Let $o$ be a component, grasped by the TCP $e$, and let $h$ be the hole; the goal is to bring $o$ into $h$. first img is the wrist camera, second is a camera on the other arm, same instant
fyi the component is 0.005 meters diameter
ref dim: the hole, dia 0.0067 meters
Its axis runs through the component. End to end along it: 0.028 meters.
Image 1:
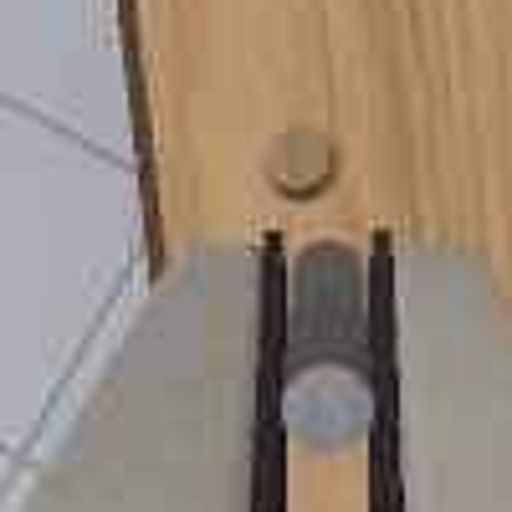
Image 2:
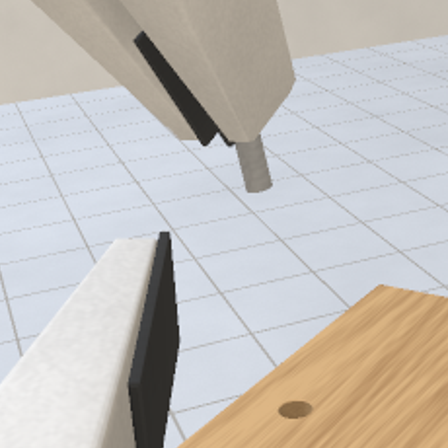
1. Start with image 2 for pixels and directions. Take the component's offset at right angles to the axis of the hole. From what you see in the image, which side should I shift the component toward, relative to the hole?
The right
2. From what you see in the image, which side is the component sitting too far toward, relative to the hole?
The left
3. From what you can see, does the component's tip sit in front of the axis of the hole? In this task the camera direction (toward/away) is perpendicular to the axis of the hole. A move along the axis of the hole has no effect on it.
No
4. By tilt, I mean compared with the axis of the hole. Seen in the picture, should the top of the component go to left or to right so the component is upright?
right
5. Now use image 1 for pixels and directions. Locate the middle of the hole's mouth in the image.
(303, 164)
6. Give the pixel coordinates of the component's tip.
(327, 275)
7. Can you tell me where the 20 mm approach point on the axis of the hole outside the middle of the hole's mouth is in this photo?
(327, 197)
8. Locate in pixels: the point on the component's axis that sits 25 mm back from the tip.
(327, 394)
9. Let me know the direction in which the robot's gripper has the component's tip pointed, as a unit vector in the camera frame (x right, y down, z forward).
[0.00, -0.16, 0.99]
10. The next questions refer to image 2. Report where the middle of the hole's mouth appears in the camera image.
(295, 408)
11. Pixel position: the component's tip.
(259, 188)
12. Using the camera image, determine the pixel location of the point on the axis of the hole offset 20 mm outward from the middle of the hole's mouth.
(287, 318)
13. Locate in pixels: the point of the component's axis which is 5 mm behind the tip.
(253, 163)
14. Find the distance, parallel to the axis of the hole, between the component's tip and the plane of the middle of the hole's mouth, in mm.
46.8 mm
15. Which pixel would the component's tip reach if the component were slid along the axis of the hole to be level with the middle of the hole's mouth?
(280, 407)
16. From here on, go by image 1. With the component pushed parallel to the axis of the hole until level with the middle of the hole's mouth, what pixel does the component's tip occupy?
(271, 179)
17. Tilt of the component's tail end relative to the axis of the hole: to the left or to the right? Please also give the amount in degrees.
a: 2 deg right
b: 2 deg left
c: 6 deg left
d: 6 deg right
c
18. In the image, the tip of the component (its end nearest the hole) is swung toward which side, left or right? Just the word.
right
